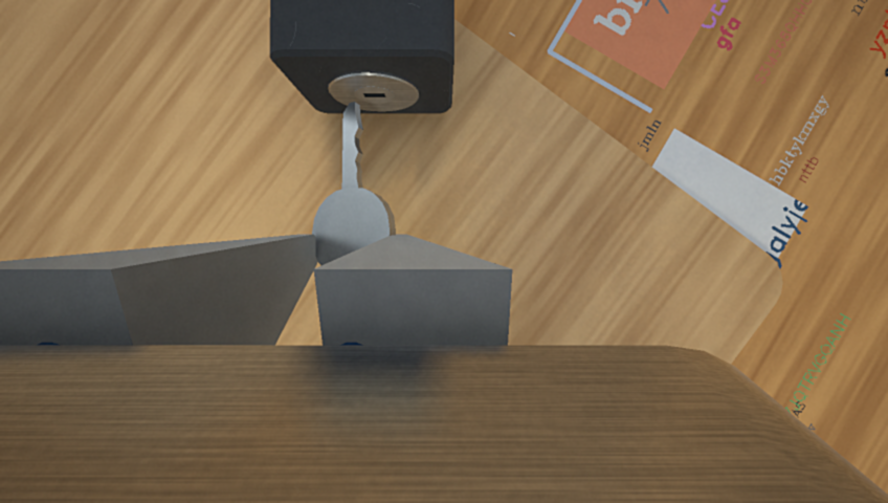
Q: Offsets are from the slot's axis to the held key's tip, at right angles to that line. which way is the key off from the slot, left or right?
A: left
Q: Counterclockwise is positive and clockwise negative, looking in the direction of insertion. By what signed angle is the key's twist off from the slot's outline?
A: +22°
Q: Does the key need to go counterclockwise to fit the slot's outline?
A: No
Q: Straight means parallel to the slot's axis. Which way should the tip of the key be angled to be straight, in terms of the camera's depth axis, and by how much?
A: Toward the camera, 2°
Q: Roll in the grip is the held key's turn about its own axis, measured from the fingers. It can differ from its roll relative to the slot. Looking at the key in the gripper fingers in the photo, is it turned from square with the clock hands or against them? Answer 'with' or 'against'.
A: against
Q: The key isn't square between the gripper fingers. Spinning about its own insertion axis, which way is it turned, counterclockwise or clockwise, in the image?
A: counterclockwise
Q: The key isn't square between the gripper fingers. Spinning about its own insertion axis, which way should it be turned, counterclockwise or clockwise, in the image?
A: clockwise
